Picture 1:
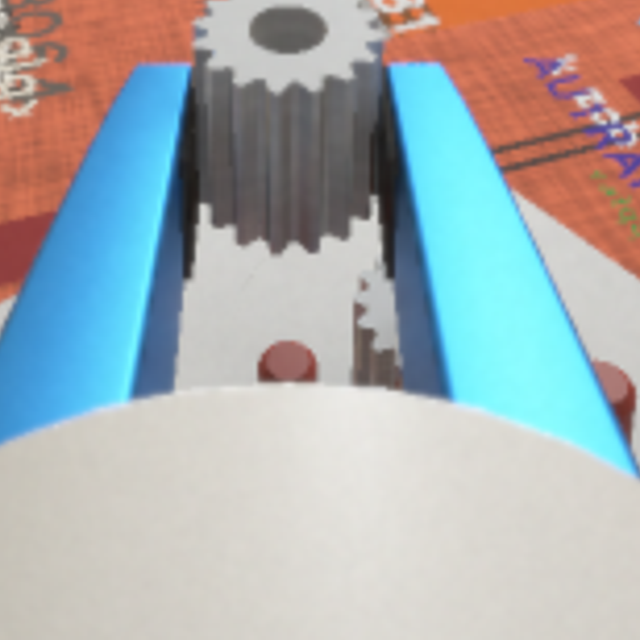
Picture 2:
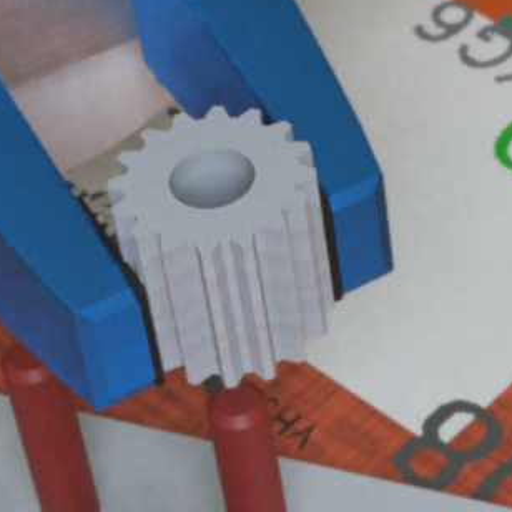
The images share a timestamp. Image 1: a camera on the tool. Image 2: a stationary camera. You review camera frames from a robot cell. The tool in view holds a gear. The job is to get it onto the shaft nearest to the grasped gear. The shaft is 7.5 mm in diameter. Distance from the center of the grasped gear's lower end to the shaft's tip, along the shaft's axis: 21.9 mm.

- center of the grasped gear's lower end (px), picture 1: (288, 181)
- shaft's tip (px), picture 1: (287, 360)
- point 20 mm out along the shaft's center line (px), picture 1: (287, 232)
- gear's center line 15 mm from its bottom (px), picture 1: (288, 79)
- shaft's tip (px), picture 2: (235, 399)
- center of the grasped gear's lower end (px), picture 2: (236, 311)
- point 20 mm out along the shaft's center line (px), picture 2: (215, 290)
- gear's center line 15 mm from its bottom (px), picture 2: (220, 222)
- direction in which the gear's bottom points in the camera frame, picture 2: [0.00, 0.74, 0.68]
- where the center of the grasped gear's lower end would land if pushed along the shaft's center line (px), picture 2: (257, 431)
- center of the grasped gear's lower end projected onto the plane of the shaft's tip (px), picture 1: (288, 319)

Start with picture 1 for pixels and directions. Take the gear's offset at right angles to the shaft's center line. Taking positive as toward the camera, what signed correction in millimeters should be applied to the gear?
+5.9 mm

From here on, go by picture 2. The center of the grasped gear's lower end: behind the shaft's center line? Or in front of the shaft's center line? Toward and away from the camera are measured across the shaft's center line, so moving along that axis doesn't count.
in front

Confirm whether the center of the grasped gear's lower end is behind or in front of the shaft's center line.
in front
